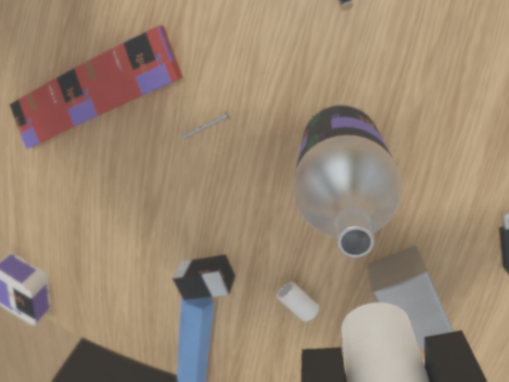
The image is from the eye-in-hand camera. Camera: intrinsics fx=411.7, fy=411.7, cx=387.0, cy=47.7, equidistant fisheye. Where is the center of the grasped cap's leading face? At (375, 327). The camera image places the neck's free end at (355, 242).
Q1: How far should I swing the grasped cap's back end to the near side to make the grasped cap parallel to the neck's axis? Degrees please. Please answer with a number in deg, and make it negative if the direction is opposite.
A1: 0

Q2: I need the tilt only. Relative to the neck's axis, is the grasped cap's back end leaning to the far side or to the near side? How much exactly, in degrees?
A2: 0°

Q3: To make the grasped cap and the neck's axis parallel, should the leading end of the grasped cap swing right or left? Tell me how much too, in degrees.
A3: 0°

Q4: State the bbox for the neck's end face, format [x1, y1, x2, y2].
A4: [337, 226, 374, 257]

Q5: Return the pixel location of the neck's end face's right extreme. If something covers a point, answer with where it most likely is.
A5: (374, 239)

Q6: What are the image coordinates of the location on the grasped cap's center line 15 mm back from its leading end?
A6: (385, 371)

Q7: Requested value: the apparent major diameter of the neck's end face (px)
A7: 37 px

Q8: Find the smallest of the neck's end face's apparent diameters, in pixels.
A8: 31 px

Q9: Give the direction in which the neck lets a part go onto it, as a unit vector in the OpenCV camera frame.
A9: [-0.15, -0.04, 0.99]

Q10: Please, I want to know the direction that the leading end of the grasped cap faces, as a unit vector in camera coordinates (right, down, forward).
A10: [-0.15, -0.04, 0.99]

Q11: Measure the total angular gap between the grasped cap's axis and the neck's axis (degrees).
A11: 0°
